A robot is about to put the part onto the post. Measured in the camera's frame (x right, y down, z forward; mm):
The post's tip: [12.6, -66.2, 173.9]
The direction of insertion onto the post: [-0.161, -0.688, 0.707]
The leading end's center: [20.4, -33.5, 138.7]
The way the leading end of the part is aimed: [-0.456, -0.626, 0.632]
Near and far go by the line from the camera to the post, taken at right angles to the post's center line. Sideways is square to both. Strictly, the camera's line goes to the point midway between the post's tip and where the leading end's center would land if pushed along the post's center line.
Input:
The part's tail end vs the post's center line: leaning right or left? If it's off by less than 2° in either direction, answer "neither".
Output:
right
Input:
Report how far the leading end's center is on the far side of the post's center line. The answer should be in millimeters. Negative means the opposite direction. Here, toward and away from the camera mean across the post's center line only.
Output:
-1
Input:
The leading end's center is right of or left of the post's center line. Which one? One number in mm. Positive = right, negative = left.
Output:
0
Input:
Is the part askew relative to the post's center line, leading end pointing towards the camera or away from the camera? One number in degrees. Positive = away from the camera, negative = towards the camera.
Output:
-9.2
